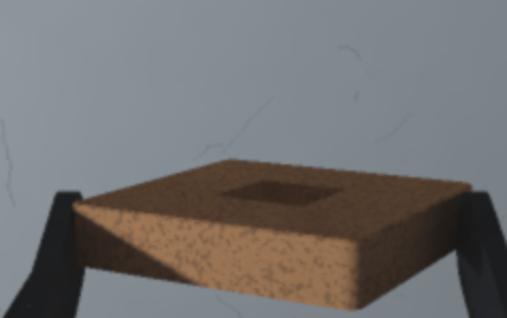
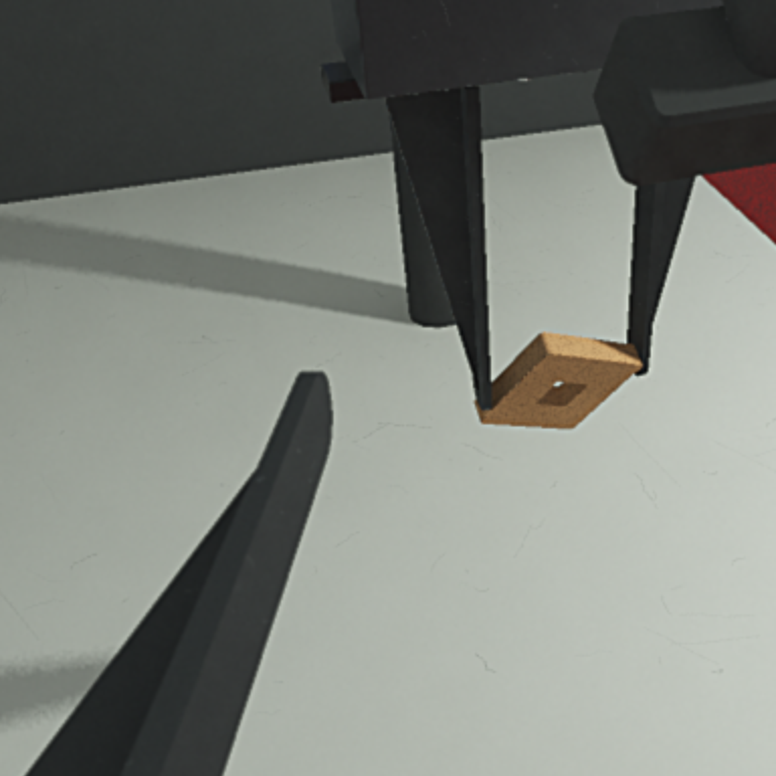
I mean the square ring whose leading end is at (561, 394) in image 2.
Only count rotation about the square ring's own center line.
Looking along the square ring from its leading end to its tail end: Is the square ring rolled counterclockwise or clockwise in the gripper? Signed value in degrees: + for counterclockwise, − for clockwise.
-29
